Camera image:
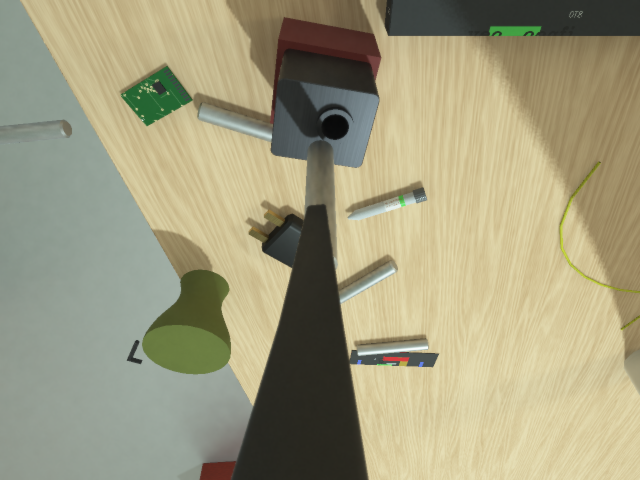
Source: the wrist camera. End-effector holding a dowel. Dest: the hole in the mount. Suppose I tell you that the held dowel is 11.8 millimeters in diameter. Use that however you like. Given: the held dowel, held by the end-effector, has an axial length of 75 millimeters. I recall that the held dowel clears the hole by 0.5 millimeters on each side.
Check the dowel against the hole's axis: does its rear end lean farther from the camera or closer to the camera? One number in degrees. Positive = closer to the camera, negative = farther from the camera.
0.0
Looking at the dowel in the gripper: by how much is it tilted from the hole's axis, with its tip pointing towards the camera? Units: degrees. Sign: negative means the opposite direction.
0.0
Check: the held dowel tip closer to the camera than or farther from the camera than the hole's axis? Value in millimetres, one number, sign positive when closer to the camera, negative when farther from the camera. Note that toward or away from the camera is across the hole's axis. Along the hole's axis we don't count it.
-7
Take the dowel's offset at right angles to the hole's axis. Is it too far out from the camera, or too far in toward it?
Too far out from the camera, 7 mm.
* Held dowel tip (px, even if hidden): [320, 150]
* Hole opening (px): [335, 127]
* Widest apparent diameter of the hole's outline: 28 px
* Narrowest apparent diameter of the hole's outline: 25 px
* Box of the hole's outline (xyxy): [321, 114, 348, 139]
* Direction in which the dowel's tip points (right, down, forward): [0.00, -0.67, 0.75]
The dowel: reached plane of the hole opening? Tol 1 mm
No
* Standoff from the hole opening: 8 mm
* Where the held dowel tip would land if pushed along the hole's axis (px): [320, 142]
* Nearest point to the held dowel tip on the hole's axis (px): [335, 135]
